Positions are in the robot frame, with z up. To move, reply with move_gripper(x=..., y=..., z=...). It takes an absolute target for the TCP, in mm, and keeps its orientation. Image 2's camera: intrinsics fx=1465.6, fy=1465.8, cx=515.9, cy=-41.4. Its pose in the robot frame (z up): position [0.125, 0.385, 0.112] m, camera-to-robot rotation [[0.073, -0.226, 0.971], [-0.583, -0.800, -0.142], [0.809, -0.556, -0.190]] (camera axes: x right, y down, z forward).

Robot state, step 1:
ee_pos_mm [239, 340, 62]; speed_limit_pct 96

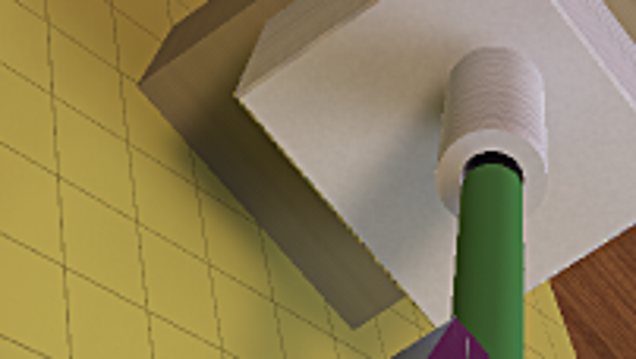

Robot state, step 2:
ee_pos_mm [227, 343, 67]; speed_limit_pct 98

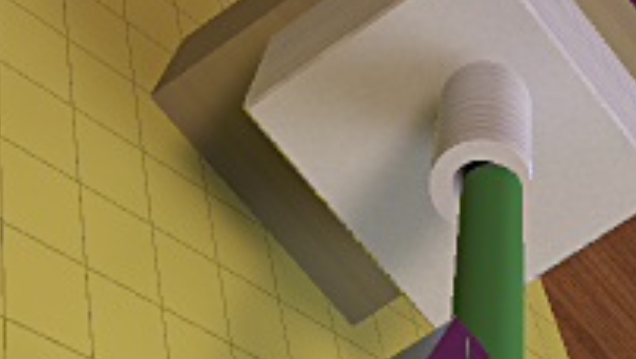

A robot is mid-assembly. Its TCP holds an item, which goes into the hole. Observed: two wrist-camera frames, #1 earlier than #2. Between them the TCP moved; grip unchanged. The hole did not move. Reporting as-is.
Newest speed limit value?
98%
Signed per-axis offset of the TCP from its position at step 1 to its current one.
[-12, 3, 5]
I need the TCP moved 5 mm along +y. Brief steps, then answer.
Now at [227, 343, 67]
Move by [0, 5, 0]
x: 227 + 0 = 227
y: 343 + 5 = 348
z: 67 + 0 = 67
Final answer: move_gripper(x=227, y=348, z=67)
